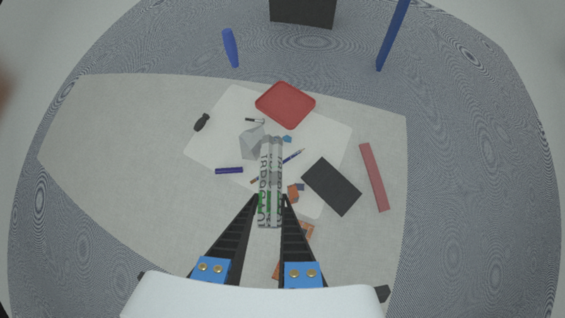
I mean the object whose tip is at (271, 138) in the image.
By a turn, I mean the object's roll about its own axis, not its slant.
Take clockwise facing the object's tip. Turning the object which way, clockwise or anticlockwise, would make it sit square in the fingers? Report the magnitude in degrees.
Anticlockwise, 30°

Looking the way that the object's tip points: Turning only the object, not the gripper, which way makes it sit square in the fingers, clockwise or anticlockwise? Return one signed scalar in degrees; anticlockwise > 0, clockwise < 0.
-30

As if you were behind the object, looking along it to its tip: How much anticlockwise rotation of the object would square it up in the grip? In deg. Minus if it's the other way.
-30

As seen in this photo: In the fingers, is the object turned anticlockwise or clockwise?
Anticlockwise
